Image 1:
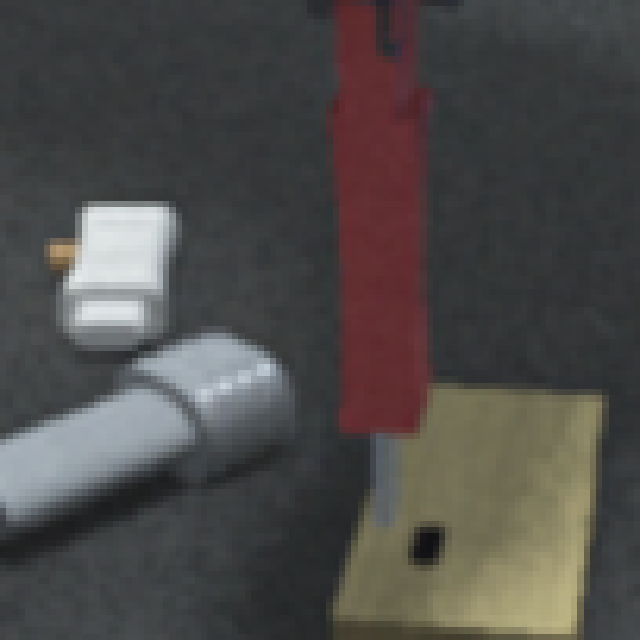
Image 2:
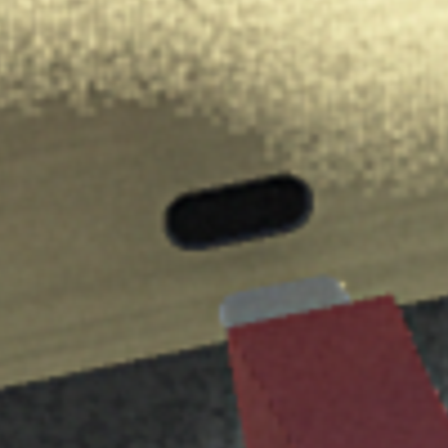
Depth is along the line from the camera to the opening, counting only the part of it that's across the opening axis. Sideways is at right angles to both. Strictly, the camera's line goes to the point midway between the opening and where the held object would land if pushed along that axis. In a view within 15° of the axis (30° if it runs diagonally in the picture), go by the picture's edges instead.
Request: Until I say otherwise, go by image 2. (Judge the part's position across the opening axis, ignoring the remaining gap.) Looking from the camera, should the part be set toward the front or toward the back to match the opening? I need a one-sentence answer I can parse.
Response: It should be set toward the front.

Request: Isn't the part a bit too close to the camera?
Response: No

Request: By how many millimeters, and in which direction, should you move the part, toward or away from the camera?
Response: 4.7 mm toward the camera
